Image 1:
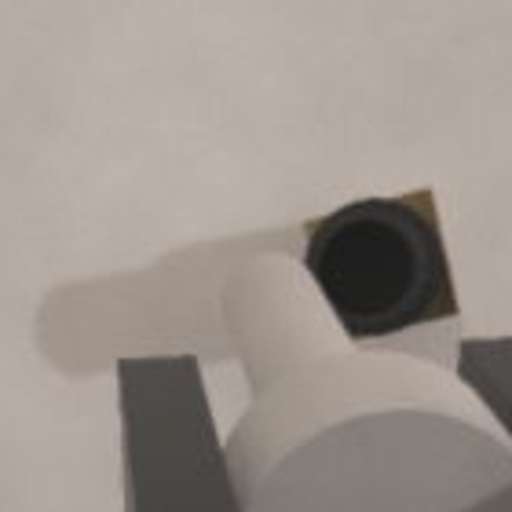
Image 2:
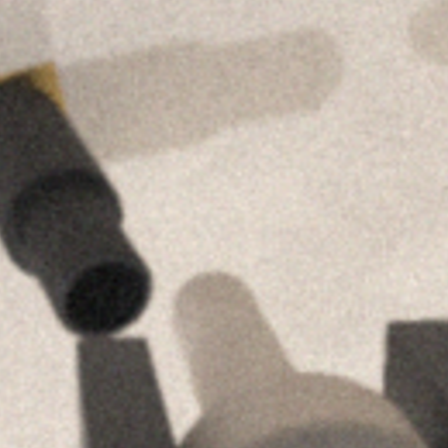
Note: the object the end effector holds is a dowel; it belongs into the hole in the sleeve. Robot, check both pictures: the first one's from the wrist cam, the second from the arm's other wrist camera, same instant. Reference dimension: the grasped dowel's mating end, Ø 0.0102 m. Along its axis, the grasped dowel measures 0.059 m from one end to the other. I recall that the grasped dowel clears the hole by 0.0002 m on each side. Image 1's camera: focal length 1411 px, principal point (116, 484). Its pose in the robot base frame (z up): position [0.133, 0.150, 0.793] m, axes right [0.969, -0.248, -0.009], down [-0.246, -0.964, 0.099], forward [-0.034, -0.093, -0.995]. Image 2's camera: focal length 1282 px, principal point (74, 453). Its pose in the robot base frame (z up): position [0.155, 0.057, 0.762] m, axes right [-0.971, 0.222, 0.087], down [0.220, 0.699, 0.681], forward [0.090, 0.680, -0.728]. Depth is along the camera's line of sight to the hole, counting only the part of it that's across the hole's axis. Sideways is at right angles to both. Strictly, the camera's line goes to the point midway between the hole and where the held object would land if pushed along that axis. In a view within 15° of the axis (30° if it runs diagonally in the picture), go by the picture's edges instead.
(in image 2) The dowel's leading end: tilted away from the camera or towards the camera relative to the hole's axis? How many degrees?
away, 21°

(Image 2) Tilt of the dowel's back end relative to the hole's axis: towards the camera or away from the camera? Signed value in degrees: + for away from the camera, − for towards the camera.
-21

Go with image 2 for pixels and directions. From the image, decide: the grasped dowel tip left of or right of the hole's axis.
right

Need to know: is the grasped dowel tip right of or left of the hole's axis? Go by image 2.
right

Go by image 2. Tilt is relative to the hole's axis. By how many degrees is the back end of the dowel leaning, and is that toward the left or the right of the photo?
5°, toward the left.

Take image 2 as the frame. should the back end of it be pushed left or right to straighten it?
right
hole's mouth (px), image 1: (366, 268)
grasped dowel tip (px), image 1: (269, 299)
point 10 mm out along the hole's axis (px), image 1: (361, 268)
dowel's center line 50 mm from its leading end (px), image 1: (364, 499)
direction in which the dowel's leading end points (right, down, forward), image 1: [-0.04, -0.41, 0.91]
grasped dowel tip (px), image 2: (213, 312)
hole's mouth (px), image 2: (105, 297)
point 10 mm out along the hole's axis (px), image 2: (131, 342)
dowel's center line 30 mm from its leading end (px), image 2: (256, 410)
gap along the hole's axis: 11.2 mm
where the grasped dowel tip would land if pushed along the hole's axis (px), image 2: (179, 264)
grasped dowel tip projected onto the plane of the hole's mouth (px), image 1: (280, 297)

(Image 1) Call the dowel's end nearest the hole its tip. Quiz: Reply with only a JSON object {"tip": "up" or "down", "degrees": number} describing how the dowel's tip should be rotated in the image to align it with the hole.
{"tip": "down", "degrees": 16}
